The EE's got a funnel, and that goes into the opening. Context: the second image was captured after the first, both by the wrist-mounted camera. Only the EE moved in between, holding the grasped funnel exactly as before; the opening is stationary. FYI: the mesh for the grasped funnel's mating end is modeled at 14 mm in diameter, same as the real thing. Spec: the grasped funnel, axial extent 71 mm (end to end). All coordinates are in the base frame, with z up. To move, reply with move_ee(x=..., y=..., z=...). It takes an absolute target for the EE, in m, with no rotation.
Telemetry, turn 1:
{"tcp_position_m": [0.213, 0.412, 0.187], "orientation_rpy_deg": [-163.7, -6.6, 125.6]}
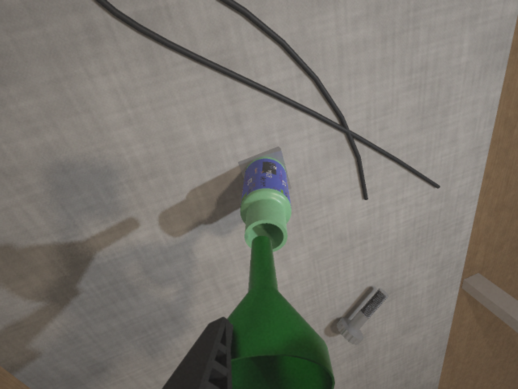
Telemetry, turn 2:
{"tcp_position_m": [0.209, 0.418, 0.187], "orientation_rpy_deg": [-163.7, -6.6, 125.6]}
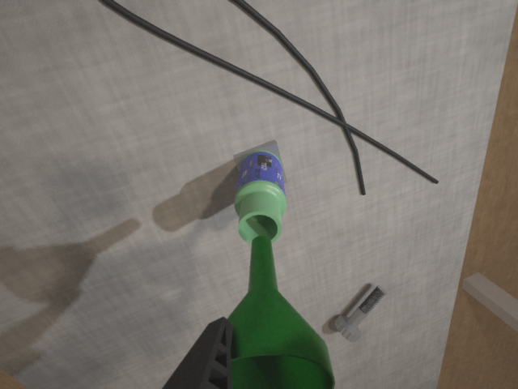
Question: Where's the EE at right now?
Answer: [0.209, 0.418, 0.187]
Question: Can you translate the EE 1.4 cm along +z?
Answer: move_ee(x=0.209, y=0.418, z=0.201)
